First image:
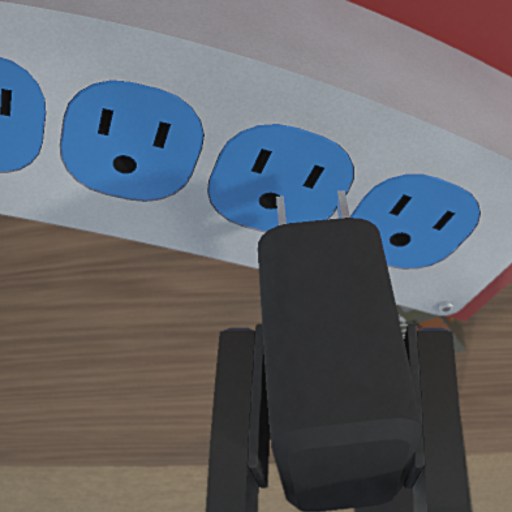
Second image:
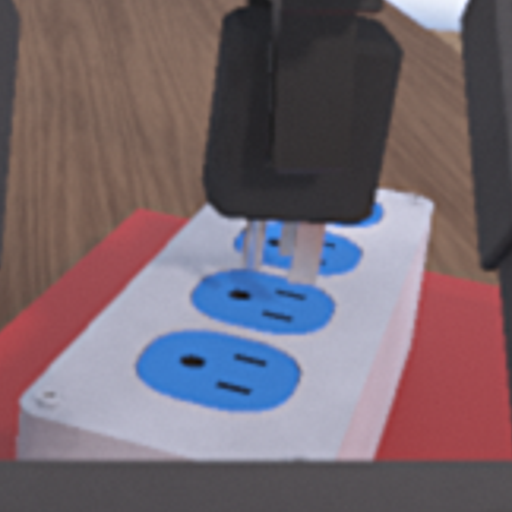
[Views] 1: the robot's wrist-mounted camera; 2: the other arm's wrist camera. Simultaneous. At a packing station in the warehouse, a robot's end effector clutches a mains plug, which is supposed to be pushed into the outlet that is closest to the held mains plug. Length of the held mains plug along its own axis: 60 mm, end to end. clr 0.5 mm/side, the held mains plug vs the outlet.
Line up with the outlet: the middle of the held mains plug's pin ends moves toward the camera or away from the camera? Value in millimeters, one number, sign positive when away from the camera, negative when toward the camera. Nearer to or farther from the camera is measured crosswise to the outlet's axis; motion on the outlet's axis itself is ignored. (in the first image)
0
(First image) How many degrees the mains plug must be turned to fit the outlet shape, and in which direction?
25.4° clockwise
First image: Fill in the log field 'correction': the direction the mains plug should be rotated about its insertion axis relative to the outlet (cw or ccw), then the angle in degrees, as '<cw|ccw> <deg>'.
cw 25.4
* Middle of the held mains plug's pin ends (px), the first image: (311, 219)
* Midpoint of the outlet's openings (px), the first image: (279, 184)
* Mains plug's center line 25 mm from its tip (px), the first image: (324, 311)
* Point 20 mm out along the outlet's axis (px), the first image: (277, 248)
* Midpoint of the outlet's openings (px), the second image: (263, 300)
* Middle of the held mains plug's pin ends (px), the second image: (274, 268)
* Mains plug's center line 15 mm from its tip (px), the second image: (284, 210)
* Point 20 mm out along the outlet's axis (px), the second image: (273, 223)
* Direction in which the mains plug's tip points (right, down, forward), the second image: [-0.13, 0.93, 0.34]
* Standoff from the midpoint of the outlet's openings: 12 mm
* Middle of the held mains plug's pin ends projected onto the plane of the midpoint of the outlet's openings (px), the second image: (268, 314)
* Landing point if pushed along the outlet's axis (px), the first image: (311, 183)
